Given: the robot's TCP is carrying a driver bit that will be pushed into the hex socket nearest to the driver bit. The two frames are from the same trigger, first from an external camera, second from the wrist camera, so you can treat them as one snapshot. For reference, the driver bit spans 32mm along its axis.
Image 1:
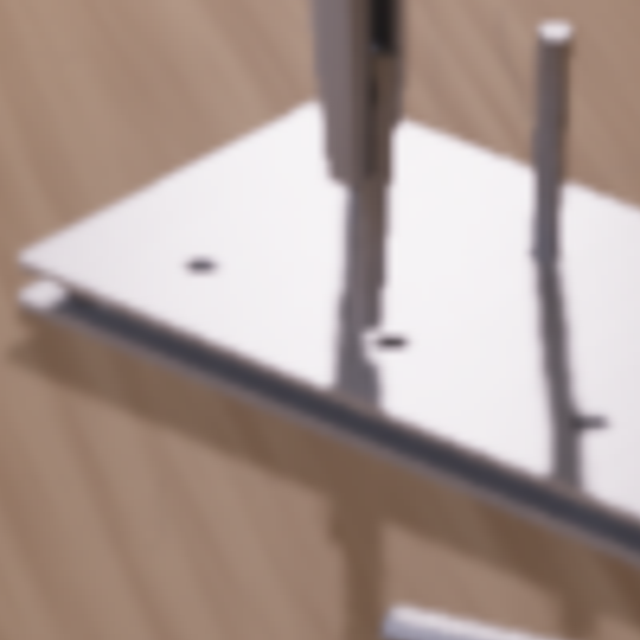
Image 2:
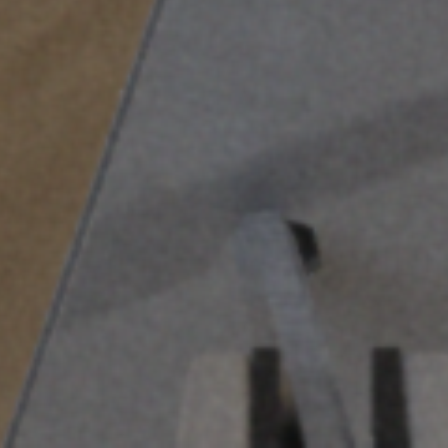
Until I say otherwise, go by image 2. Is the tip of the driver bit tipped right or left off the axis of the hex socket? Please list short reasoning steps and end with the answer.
Tip at [262, 237]
10 mm back along its center line: [286, 328]
If it were straight, that would be at [274, 325]
The difference has a component of 11.3 px right
At about 17.91 px/mm, that's 11.3 / 17.91 = 0.6 mm
Its rear end leans asin(0.6 / 10) = 3° that way, so its tip points left
Answer: left
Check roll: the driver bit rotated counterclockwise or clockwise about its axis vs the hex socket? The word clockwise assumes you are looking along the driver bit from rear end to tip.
counterclockwise
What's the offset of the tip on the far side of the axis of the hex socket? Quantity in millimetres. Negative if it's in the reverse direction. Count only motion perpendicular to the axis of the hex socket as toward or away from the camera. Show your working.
Image 2: tip at [262, 237], hex socket at [285, 255]
Image 1: tip at [368, 327], hex socket at [392, 342]
Let g be the gap along the axis, d the offset away from image 2's camera, and s the offset to the right in image 2
s ≈ -1.2 mm
In image 2 it looks -1.2 mm out along the axis: 0.46 g + 0.89 d + 0.01 s = -1.2
In image 1 it looks 1.5 mm out along the axis: 0.88 g - 0.09 d + 0.47 s = 1.5
Solving: g = 2.1 mm, d = -2.4 mm
Answer: -2.4
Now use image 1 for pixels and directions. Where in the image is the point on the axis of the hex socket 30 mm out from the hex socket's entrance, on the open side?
[397, 87]
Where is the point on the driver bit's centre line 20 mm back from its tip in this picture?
[378, 154]
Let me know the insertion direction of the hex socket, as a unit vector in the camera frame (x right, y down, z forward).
[-0.06, 0.83, 0.55]
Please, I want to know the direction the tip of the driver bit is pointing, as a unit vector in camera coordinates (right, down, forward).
[-0.10, 0.86, 0.50]
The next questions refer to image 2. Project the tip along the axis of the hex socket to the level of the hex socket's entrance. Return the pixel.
[259, 220]
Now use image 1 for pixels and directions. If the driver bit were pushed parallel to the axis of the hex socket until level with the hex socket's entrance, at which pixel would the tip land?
[368, 345]
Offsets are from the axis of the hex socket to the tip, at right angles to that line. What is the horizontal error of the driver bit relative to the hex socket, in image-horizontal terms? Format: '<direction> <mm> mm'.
left 2.6 mm
